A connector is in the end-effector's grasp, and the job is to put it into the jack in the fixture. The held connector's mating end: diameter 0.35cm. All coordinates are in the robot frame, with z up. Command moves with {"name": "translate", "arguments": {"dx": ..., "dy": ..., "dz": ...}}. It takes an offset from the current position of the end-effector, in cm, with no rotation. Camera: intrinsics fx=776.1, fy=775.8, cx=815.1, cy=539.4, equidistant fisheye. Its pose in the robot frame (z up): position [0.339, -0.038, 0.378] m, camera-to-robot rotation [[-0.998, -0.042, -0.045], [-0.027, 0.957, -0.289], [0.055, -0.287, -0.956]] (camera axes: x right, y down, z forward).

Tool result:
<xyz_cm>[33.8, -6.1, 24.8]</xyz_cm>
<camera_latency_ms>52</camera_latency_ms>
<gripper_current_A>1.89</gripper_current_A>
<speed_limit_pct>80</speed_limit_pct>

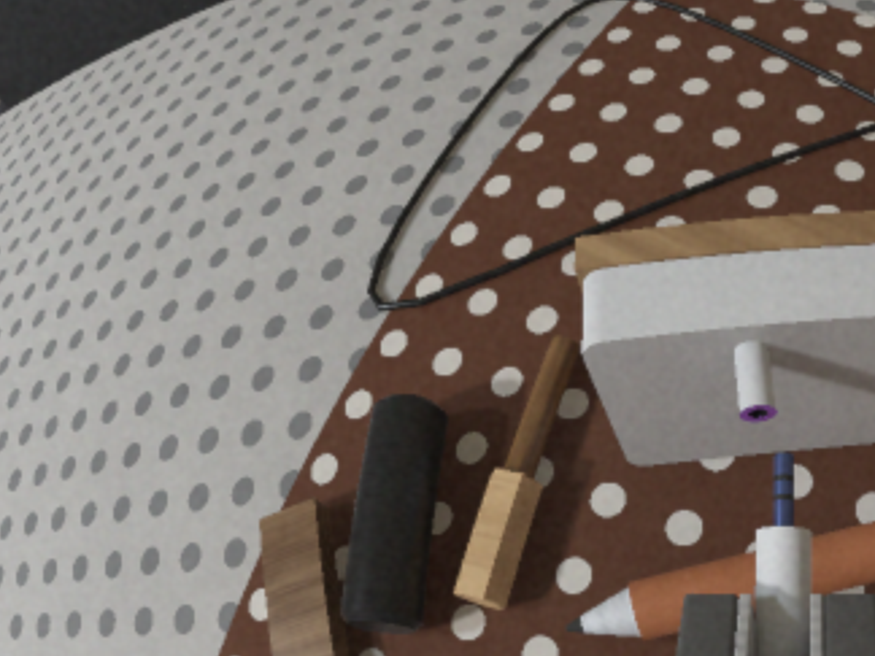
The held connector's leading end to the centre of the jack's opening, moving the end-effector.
{"name": "translate", "arguments": {"dx": 0.5, "dy": -1.0, "dz": -0.6}}
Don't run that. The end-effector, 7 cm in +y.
{"name": "translate", "arguments": {"dx": 0.0, "dy": 7.0, "dz": 0.0}}
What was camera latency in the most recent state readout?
52 ms
